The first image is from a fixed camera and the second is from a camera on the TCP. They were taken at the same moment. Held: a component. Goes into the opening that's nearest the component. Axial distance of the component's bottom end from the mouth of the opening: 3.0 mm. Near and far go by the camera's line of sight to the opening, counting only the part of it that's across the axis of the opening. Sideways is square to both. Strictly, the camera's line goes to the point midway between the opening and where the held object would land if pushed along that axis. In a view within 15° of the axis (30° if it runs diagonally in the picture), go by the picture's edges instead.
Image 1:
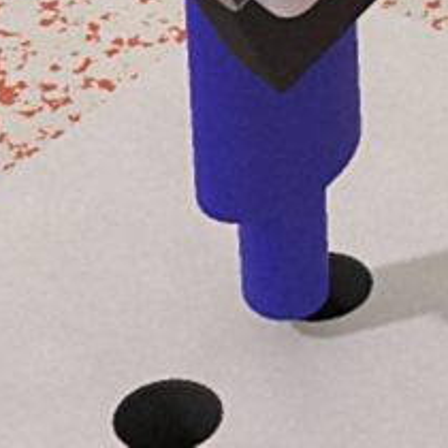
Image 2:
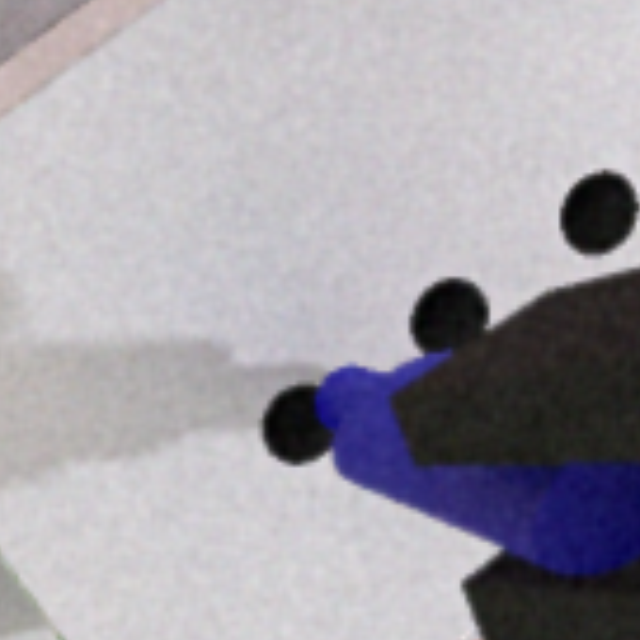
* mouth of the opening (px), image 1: x=319, y=286
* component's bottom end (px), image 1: x=285, y=290
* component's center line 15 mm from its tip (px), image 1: x=278, y=142
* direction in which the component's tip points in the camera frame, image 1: [0.02, 0.77, 0.64]
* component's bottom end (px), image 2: x=348, y=399
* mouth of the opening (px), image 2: x=301, y=424
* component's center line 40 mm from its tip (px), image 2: x=580, y=474
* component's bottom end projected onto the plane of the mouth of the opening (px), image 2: x=334, y=392
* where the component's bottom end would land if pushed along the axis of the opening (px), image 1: x=289, y=321

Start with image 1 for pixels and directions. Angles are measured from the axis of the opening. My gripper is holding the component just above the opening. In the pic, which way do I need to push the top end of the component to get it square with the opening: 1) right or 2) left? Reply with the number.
2

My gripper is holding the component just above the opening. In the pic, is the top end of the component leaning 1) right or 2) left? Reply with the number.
1

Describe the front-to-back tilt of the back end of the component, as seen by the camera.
Leaning toward the camera

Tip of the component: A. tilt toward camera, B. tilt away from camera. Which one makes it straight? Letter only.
A

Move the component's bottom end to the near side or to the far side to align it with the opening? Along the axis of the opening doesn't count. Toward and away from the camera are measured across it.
far side

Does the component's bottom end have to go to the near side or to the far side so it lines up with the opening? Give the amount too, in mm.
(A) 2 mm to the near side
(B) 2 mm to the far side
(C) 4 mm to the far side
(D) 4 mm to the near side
C

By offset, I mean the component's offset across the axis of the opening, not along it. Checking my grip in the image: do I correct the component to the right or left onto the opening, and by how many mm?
Right, 3 mm

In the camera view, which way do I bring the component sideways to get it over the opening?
To the right

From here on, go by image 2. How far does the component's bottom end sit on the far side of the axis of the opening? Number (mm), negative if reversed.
1

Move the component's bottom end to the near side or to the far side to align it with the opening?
near side
